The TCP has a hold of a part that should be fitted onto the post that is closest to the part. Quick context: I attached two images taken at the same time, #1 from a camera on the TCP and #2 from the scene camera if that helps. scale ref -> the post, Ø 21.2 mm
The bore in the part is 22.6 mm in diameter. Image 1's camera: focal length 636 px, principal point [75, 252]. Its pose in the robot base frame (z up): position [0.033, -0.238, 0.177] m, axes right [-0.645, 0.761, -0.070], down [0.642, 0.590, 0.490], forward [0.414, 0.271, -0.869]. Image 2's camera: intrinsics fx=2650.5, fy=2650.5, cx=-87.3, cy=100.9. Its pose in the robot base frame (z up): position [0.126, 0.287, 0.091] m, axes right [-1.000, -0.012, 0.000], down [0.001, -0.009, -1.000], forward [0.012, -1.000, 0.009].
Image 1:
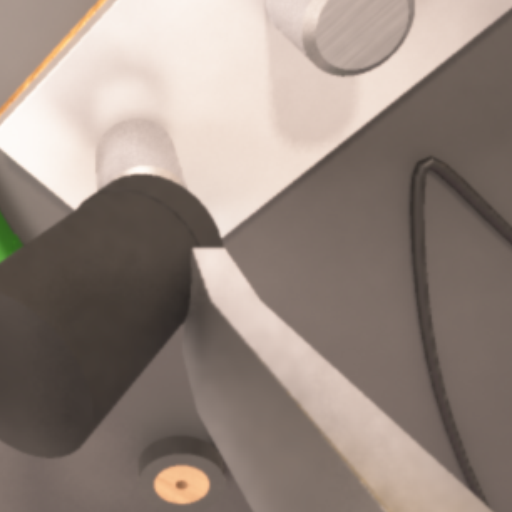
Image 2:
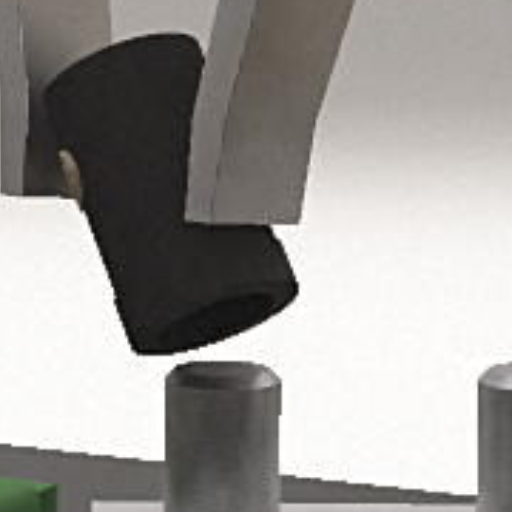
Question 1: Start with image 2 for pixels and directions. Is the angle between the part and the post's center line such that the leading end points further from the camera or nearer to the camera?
nearer
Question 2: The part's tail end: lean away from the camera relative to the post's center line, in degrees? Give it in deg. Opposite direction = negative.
26
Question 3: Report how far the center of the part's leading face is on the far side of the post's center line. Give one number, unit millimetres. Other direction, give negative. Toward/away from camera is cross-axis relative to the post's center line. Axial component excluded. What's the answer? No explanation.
-2.6
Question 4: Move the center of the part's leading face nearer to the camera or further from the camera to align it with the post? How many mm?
2.6 mm further
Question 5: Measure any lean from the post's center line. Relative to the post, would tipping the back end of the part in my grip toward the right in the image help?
Yes
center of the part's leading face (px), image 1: [152, 244]
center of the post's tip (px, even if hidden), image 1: [145, 212]
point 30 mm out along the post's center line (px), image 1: [159, 292]
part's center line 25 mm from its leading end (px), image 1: [92, 299]
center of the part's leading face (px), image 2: [215, 320]
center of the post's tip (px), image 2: [222, 367]
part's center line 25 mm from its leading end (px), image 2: [168, 195]
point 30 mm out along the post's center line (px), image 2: [222, 202]
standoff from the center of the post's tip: 9.2 mm
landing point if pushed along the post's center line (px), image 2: [215, 370]
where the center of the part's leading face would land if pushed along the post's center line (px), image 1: [148, 223]
